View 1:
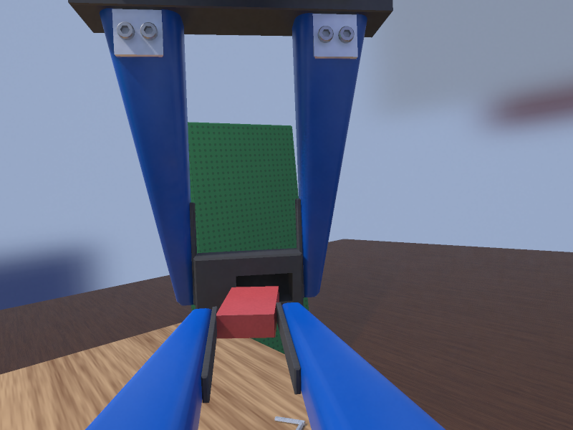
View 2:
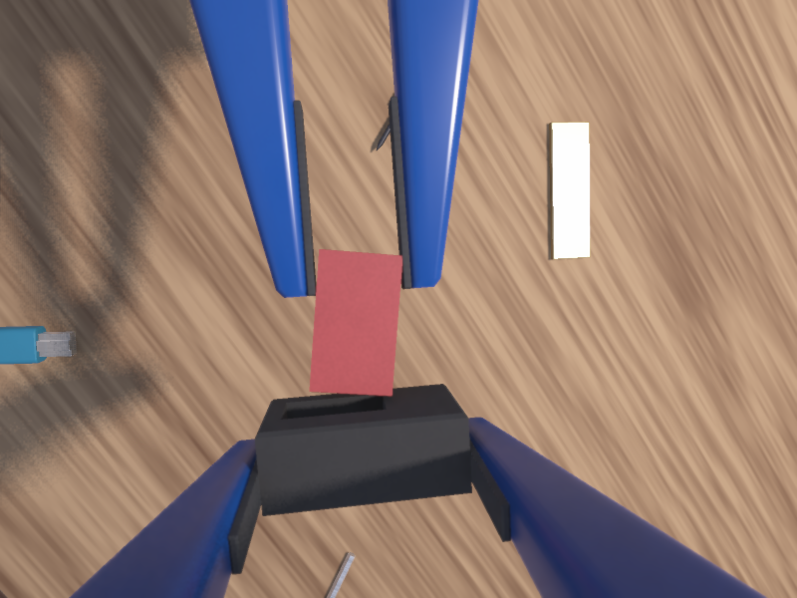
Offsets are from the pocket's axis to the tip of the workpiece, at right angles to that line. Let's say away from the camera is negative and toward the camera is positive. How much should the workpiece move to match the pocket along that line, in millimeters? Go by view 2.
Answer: +2 mm
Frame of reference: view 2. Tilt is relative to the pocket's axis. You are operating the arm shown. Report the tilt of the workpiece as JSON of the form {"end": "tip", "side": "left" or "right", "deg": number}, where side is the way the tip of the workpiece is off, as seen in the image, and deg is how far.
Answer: {"end": "tip", "side": "left", "deg": 8}
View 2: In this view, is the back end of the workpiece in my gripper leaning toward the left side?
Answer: No
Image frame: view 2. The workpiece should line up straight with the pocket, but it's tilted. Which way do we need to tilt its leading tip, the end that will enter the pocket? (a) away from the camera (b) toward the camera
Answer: a
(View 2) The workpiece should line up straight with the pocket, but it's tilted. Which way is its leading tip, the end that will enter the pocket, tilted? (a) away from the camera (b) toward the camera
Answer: b
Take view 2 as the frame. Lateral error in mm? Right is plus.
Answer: 4 mm
